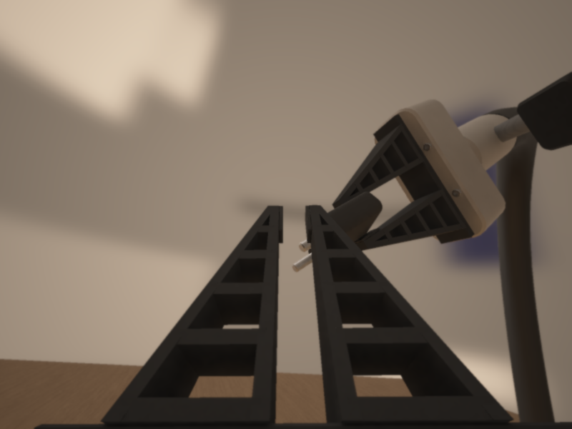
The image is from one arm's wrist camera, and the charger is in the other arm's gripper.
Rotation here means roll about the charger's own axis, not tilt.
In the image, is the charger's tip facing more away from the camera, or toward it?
toward

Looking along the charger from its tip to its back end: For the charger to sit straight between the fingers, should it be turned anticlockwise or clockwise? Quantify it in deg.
25° clockwise
